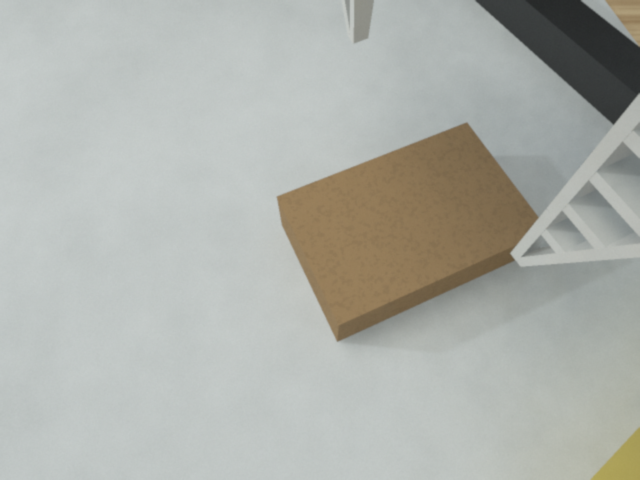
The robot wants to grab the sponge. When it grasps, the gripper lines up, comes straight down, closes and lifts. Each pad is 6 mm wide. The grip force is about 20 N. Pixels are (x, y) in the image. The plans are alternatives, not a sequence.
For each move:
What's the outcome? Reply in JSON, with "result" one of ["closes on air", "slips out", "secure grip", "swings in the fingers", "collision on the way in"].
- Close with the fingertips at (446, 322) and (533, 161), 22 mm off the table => {"result": "slips out"}
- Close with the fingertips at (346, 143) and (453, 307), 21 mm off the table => {"result": "secure grip"}
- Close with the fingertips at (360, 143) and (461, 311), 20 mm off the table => {"result": "secure grip"}
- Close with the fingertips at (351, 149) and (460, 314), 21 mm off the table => {"result": "secure grip"}
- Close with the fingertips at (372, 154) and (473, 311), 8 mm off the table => {"result": "secure grip"}
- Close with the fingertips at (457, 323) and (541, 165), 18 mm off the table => {"result": "slips out"}
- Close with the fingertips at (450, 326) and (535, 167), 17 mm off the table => {"result": "slips out"}
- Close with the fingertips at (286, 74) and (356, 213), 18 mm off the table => {"result": "collision on the way in"}
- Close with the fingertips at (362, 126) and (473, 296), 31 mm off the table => {"result": "closes on air"}
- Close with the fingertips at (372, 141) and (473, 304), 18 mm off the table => {"result": "secure grip"}
